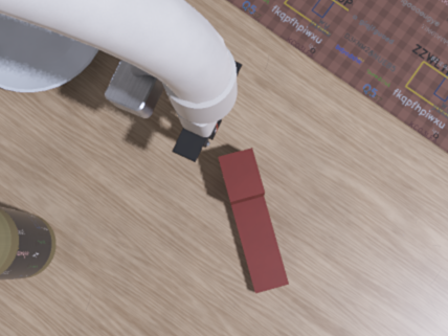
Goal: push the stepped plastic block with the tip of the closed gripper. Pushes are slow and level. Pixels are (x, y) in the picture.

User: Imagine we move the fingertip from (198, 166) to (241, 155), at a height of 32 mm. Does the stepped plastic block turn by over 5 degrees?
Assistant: Yes.
